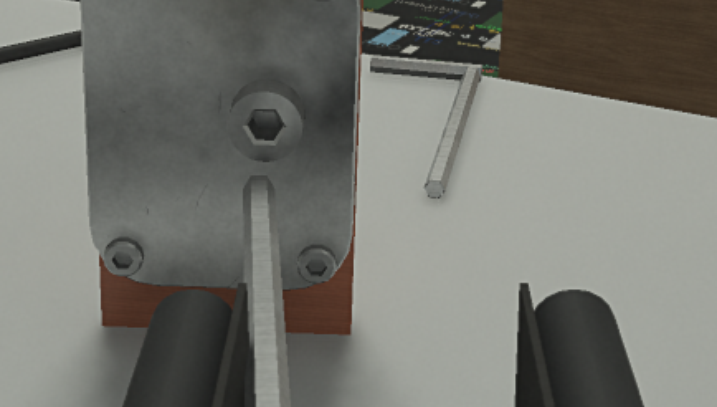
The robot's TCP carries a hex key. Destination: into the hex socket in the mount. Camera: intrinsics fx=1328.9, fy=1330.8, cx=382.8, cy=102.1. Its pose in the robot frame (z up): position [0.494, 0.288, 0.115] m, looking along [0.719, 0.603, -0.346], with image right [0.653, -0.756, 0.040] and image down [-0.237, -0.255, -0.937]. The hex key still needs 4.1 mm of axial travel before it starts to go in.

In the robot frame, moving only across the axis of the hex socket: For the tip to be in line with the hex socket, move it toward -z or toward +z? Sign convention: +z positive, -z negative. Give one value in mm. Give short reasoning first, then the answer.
Move to the right ≈ -1.1 mm, along [0.64, -0.74, -0.19]
Move further from the camera ≈ -7.9 mm, along [-0.13, 0.15, -0.98]
z: -1.1 × -0.19 + -7.9 × -0.98 = 8.0 mm
Answer: 8.0
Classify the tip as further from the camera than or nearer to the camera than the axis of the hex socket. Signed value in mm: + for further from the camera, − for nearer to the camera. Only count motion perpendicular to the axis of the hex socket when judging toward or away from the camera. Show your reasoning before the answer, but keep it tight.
Tip at [258, 187], hex socket at [264, 127]
Gap along the axis ≈ 4.1 mm
Pushed straight in, it lands at [261, 176]
Its miss has a component of 49.1 px further from the camera
Scale that way ≈ 6.18 px/mm
Offset = 49.1 / 6.18 = 7.9 mm
Answer: 7.9
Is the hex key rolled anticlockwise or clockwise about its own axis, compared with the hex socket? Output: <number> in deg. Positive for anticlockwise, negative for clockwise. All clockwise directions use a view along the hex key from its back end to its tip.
2
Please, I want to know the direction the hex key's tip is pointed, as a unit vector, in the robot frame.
[0.69, 0.72, -0.08]
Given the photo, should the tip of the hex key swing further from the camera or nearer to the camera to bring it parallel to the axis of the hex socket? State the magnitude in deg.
Nearer, 6 degrees
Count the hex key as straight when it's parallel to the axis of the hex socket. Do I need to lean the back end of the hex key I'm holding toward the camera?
No.
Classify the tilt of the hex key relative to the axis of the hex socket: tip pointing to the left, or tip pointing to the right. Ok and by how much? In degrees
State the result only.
Left, 5 degrees
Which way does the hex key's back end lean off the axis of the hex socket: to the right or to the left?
Right
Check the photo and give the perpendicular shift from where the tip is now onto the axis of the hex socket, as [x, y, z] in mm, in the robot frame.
[0.3, -0.3, 8.0]
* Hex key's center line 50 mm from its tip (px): [264, 337]
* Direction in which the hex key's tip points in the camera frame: [-0.10, -0.27, 0.96]
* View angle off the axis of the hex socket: 22 degrees
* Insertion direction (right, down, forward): [0.00, -0.35, 0.94]
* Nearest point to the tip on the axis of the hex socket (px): [262, 137]
